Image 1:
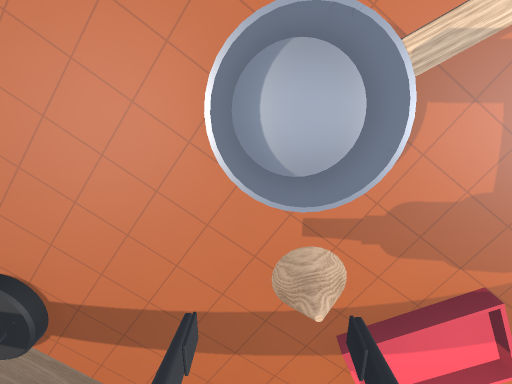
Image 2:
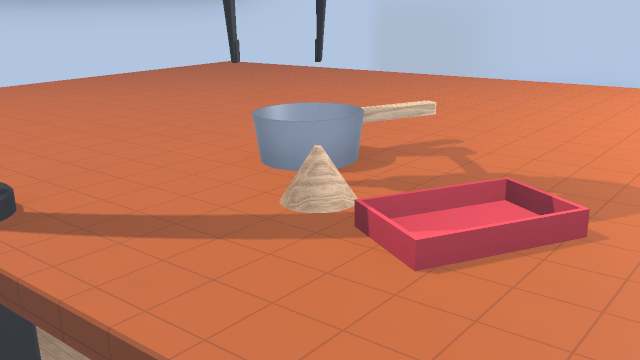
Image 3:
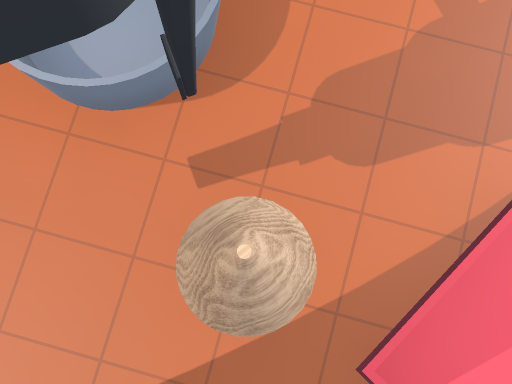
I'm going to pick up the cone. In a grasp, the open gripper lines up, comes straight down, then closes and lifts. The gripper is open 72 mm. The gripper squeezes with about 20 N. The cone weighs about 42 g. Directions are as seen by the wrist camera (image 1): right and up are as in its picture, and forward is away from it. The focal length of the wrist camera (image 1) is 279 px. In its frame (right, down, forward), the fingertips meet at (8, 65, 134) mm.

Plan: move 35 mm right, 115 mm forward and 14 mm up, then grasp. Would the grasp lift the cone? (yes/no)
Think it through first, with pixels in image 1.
Open fingertips: (263, 248) and (344, 249)
Their height above the table: 3 mm
Way in: clear.
The fingers overlap it by 12 mm from their tips.
They meet a corner or a slope.
That's too steep for friction to hold.
Answer: no
